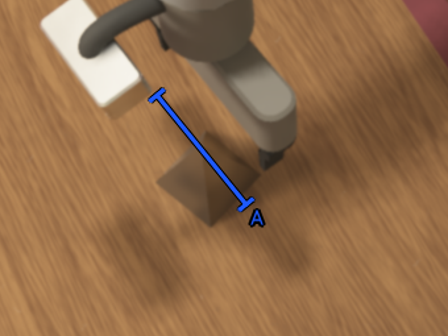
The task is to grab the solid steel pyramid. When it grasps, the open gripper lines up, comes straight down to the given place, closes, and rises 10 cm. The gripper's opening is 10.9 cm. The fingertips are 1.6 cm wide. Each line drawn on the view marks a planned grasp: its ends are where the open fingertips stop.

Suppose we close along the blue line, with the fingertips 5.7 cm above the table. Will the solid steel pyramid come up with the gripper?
No.
